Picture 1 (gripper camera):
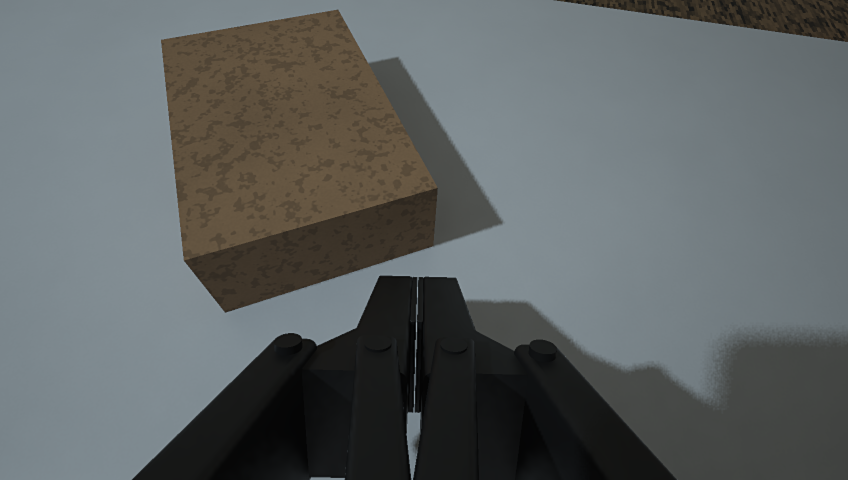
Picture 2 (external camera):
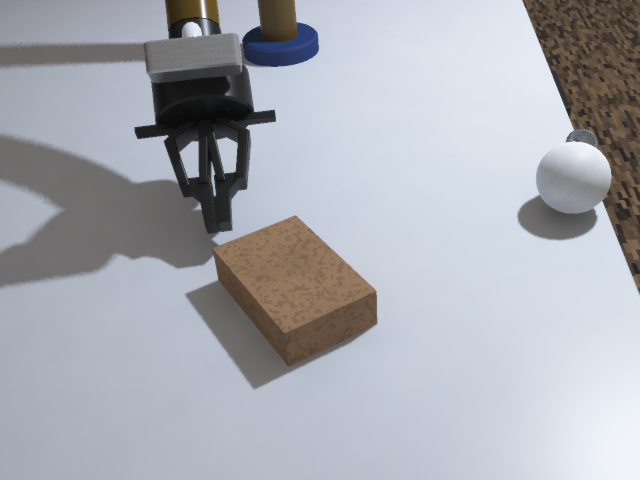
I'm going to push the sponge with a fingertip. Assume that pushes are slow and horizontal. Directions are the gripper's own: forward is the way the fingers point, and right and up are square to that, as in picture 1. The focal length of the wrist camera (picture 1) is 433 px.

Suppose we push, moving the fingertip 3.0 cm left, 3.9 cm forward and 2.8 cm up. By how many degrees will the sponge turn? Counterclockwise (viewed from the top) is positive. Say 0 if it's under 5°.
0
